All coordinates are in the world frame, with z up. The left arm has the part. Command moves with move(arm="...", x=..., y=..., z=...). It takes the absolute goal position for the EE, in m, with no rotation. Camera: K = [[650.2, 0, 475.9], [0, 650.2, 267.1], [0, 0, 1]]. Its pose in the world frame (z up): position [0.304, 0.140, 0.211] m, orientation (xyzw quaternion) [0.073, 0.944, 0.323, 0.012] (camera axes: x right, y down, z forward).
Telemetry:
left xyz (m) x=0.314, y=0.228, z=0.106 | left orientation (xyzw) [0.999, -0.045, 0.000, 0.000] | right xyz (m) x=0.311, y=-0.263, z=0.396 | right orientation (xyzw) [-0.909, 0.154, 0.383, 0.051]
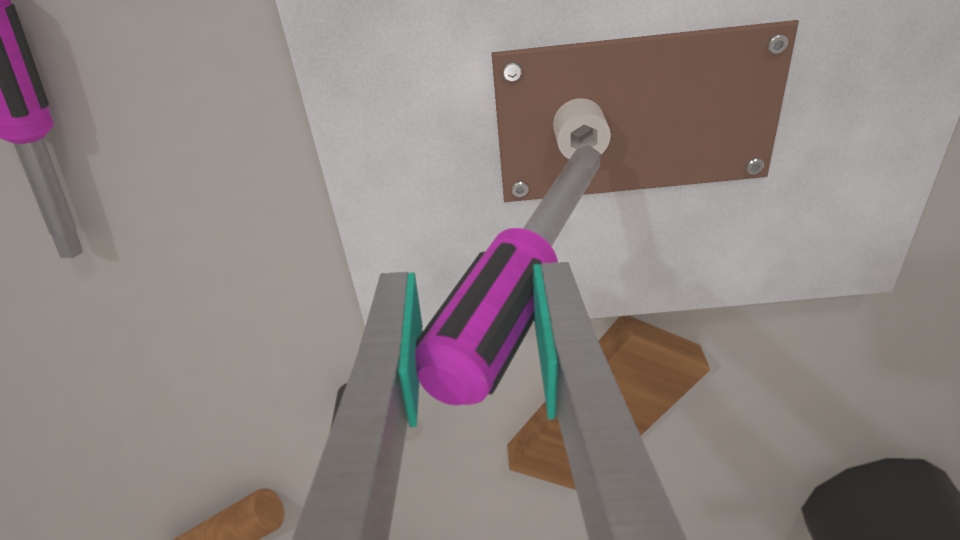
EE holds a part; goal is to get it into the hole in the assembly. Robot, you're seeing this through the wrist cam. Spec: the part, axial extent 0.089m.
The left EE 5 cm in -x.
move(arm="left", x=0.264, y=0.228, z=0.106)

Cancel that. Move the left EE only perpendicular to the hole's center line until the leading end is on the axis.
move(arm="left", x=0.314, y=0.227, z=0.106)
